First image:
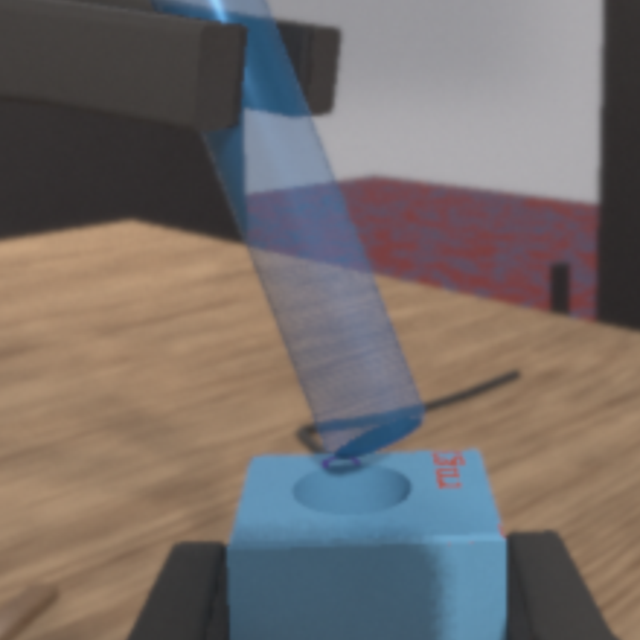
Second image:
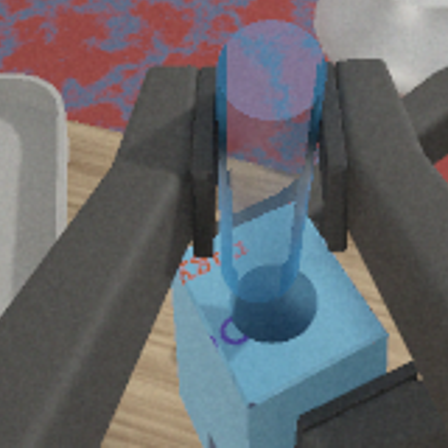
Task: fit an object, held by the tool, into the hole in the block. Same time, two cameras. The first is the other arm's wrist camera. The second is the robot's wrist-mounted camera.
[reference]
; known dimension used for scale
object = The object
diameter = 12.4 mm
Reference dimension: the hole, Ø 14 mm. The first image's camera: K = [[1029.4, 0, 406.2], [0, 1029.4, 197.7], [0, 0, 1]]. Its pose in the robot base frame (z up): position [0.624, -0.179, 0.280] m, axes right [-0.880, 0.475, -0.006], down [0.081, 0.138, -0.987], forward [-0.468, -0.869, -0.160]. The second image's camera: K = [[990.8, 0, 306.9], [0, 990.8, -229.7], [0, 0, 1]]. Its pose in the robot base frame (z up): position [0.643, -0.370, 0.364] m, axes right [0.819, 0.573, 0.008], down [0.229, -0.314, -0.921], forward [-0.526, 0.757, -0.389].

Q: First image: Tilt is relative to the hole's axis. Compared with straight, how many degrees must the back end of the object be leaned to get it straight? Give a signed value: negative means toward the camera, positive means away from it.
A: -8°
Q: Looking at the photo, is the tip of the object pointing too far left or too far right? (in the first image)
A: It's pointing too far right.
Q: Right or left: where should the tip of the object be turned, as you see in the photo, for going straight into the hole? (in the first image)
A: left
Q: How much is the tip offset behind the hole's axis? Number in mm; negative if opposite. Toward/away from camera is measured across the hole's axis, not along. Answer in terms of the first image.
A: 0.6
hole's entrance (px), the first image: (352, 488)
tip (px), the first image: (378, 437)
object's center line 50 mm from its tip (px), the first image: (223, 37)
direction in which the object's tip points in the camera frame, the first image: [0.36, 0.93, 0.03]
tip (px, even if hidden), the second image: (259, 261)
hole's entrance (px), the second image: (273, 302)
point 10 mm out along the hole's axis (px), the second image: (272, 255)
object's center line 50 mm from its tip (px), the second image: (269, 112)
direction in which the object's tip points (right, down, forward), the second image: [-0.06, 0.71, 0.70]
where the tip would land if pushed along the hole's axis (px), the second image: (260, 288)
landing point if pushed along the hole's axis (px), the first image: (379, 484)
